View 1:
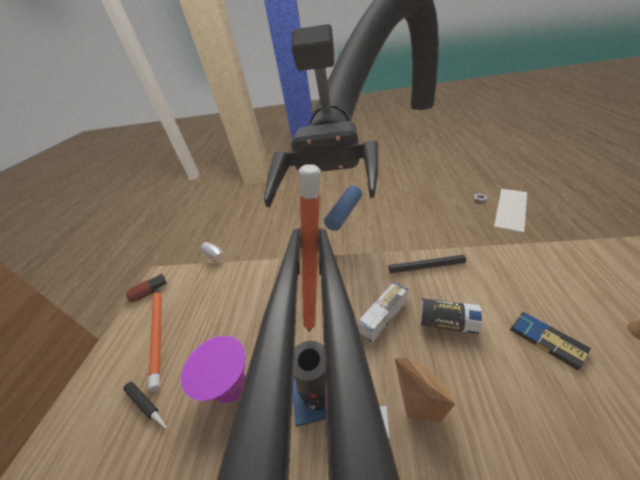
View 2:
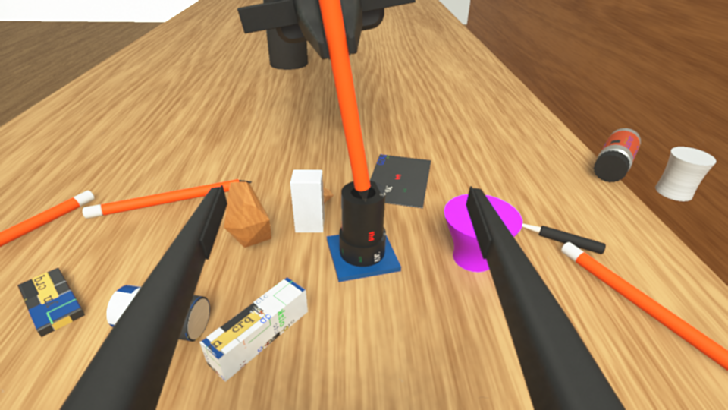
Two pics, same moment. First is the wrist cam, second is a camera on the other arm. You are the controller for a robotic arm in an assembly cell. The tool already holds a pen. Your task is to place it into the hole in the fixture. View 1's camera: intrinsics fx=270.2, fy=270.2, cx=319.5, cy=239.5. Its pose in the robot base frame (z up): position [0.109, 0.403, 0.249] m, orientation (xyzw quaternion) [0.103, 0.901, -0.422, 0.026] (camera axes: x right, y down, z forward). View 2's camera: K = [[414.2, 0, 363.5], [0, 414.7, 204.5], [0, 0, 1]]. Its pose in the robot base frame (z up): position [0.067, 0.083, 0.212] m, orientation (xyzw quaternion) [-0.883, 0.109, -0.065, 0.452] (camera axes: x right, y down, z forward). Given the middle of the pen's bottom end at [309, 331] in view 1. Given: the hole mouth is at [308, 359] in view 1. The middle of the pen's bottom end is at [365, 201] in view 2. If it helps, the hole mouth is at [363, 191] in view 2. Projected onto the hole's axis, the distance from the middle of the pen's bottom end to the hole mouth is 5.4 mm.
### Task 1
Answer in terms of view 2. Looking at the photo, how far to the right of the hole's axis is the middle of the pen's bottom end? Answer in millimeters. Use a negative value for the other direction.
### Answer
1.4
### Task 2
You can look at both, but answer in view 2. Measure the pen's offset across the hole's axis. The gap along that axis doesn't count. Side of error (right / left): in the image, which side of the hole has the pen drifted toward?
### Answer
Right
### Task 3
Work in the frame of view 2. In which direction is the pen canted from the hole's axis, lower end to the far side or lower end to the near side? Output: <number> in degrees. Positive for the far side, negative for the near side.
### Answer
1
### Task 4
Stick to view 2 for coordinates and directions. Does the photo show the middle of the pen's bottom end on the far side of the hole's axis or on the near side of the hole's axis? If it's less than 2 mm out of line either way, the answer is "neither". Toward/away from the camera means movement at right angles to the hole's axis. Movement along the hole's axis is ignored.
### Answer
near side
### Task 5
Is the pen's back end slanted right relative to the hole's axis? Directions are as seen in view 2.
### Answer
no
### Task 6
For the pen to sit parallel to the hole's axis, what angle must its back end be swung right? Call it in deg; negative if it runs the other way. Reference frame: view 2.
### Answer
9
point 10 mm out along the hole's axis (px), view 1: [306, 352]
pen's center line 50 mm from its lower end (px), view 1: [309, 290]
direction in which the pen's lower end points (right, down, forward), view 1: [-0.03, 0.76, 0.65]
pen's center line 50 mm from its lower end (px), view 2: [352, 128]
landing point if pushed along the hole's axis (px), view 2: [365, 208]
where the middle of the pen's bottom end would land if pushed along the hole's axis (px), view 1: [310, 335]
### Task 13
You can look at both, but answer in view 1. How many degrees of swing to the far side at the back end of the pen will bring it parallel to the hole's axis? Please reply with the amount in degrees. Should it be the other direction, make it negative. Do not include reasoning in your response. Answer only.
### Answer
3
